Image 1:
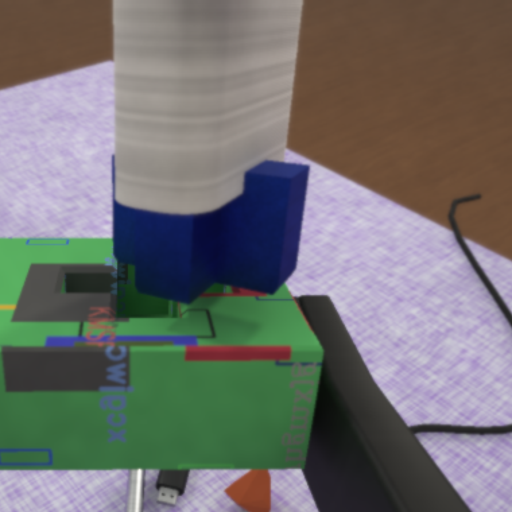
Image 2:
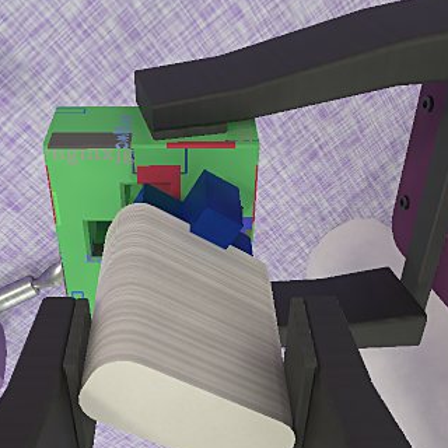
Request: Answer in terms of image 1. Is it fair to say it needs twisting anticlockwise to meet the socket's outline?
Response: Yes
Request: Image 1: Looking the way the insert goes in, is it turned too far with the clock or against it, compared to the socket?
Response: With it
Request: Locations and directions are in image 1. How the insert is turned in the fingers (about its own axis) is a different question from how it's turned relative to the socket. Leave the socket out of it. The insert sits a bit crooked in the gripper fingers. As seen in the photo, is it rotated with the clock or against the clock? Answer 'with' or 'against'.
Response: with
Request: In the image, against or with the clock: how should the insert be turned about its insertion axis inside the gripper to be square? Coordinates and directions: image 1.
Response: against the clock
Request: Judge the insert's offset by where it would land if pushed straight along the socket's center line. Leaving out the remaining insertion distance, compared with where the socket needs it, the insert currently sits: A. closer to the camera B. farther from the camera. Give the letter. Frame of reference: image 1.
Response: A
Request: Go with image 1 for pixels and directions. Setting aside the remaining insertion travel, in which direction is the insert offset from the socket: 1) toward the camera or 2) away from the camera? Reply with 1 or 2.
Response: 1
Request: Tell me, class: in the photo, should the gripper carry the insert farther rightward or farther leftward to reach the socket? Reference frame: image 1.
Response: It should carry it farther leftward.
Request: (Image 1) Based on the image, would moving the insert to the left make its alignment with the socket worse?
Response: No
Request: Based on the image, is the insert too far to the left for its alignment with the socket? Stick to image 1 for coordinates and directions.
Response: No
